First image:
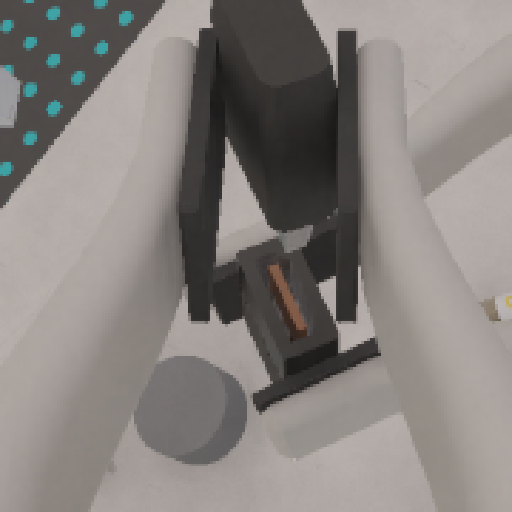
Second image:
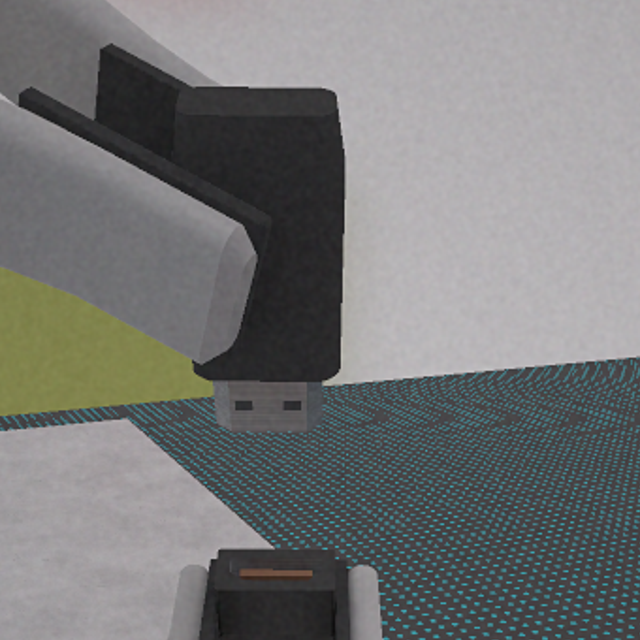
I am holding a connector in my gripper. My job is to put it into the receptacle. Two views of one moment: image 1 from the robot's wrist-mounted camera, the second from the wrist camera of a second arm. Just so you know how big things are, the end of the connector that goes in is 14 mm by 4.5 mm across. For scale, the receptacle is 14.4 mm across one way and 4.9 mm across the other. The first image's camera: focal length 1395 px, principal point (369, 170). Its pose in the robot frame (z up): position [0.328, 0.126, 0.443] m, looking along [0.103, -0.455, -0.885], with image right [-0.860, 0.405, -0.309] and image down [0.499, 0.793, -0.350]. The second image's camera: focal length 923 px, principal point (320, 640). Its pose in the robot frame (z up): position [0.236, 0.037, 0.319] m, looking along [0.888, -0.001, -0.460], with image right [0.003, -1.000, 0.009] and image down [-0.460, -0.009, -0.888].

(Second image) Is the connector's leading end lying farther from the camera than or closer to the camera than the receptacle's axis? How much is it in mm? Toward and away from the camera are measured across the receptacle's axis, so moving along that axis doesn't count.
0 mm

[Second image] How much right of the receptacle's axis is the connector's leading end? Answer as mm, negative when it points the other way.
0

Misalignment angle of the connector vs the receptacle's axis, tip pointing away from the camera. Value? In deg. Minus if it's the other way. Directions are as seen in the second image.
0

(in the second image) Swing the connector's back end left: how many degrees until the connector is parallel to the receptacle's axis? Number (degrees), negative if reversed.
0
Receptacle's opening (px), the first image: (287, 294)
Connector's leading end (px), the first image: (281, 203)
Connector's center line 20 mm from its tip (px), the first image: (276, 118)
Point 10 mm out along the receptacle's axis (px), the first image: (285, 263)
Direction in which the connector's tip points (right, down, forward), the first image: [-0.02, 0.51, 0.86]
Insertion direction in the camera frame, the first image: [-0.02, 0.51, 0.86]
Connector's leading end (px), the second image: (269, 423)
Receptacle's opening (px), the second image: (275, 569)
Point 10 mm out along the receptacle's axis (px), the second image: (273, 520)
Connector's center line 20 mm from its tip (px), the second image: (264, 279)
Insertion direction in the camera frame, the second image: [-0.01, 0.66, 0.75]
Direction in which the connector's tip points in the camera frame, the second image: [-0.01, 0.66, 0.75]
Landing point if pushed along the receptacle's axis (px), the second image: (275, 569)
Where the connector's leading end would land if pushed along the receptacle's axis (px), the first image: (287, 294)
